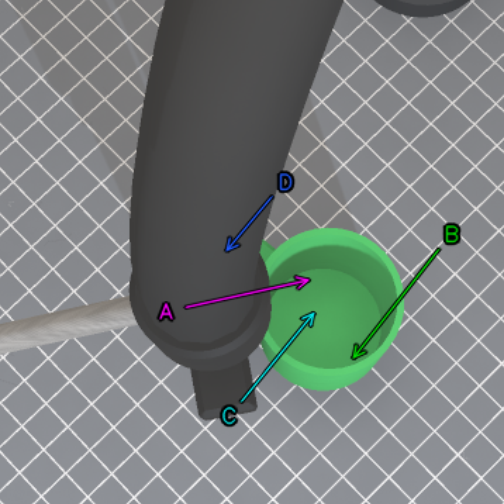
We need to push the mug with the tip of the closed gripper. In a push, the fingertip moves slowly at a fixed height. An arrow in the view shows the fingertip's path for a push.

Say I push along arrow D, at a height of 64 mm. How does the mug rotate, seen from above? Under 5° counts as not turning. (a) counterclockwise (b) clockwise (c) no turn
a

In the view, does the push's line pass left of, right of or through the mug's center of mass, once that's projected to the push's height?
Left of it

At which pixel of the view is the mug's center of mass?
[316, 309]

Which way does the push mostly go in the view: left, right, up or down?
down

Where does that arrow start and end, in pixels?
From [271, 196] to [227, 250]
